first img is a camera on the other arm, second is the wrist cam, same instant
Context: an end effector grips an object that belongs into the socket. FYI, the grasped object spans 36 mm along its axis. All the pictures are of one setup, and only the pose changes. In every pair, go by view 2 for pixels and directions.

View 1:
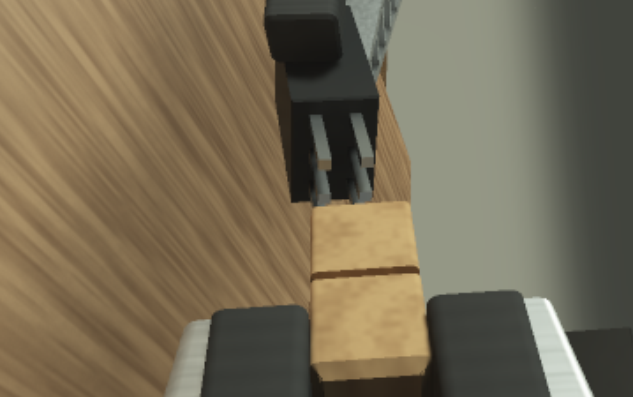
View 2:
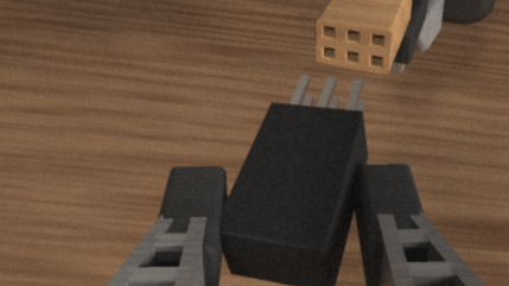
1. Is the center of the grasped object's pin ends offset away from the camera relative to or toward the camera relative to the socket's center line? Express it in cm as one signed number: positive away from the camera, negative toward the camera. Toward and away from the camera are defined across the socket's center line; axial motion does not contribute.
0.17

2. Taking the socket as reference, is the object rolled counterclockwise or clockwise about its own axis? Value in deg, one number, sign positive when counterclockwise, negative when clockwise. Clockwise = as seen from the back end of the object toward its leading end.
5
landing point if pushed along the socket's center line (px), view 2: (352, 54)
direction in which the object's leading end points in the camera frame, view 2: [0.27, -0.60, 0.75]

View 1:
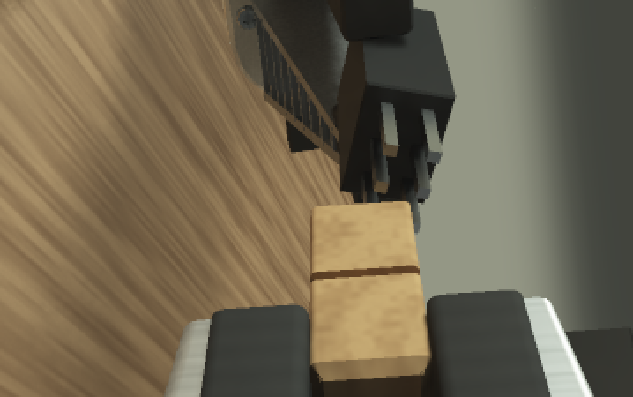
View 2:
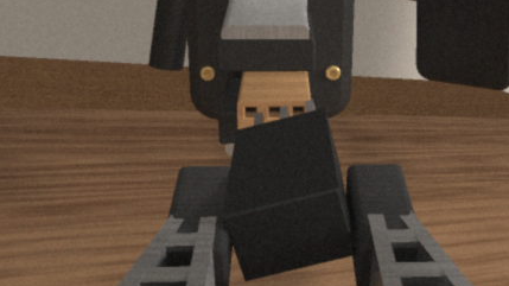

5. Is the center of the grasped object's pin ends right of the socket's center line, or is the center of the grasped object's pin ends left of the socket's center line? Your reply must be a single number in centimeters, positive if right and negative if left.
0.28

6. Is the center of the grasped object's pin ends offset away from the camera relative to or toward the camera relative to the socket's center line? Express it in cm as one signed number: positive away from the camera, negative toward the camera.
-0.50

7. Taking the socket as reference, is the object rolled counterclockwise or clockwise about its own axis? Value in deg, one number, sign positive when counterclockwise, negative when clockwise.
15
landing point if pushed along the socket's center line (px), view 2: (287, 101)
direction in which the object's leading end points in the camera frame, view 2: [-0.04, -0.29, 0.96]

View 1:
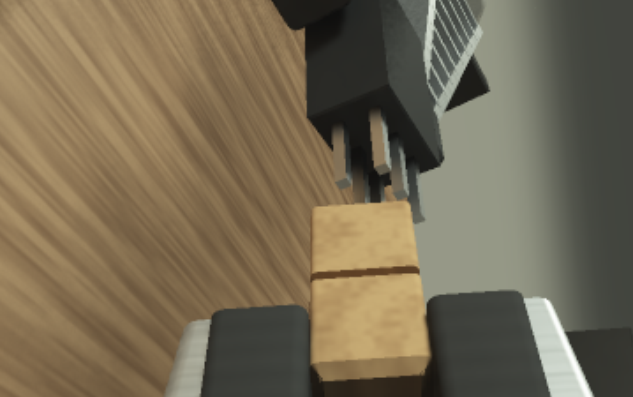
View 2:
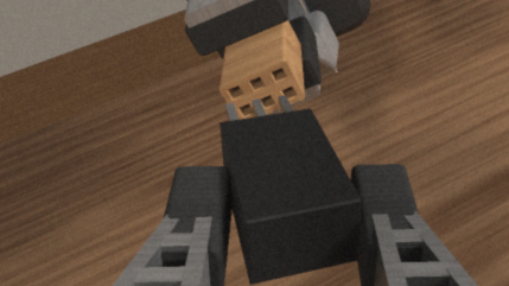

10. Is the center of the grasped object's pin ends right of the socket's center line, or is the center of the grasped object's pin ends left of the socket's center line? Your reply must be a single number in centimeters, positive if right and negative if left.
-0.10

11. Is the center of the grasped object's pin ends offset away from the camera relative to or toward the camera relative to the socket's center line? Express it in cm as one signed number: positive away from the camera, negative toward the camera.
-0.24

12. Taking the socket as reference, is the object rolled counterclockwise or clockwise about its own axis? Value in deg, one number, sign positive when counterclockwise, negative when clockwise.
-24
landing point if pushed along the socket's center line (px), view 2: (258, 83)
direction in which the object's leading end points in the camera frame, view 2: [-0.26, -0.37, 0.89]
